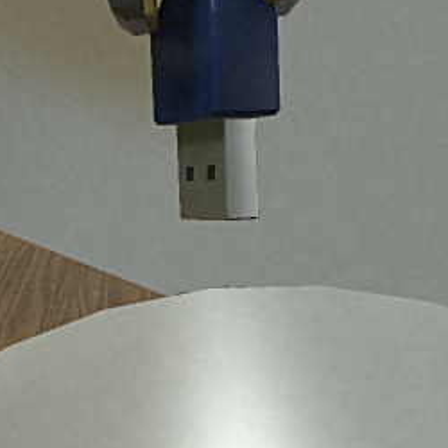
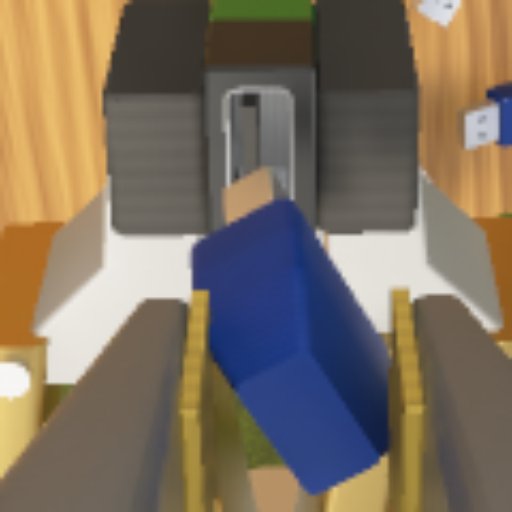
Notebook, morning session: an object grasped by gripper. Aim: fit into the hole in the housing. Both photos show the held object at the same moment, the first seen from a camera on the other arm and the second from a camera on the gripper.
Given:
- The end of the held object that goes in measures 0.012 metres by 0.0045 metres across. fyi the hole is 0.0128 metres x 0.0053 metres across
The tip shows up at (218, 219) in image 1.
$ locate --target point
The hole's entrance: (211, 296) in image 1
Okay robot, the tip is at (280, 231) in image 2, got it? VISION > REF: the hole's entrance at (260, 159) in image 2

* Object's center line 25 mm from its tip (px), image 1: (210, 11)
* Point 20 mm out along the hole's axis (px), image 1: (194, 138)
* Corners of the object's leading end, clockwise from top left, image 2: (221, 188), (268, 163), (337, 272), (292, 296)
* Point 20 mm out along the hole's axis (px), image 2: (255, 263)
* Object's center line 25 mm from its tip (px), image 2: (303, 389)
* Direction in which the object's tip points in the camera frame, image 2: [-0.08, -0.42, 0.90]
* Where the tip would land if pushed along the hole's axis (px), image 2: (281, 182)
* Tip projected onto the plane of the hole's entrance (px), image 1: (226, 297)
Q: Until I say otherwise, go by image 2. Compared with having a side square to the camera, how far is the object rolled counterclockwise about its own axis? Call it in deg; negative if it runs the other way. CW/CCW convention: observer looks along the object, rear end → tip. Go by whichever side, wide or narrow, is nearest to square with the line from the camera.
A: +22
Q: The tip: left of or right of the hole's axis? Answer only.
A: Right
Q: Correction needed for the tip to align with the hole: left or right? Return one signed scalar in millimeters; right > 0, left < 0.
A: -1.9
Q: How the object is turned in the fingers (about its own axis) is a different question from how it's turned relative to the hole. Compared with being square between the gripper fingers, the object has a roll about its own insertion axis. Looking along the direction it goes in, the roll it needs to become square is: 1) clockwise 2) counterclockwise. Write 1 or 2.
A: 1
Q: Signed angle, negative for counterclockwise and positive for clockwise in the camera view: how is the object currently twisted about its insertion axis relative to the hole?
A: -29°
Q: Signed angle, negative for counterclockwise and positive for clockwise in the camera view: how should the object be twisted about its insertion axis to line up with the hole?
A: 29°
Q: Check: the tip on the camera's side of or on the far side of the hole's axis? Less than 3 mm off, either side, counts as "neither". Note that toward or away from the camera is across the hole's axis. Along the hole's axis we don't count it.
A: neither
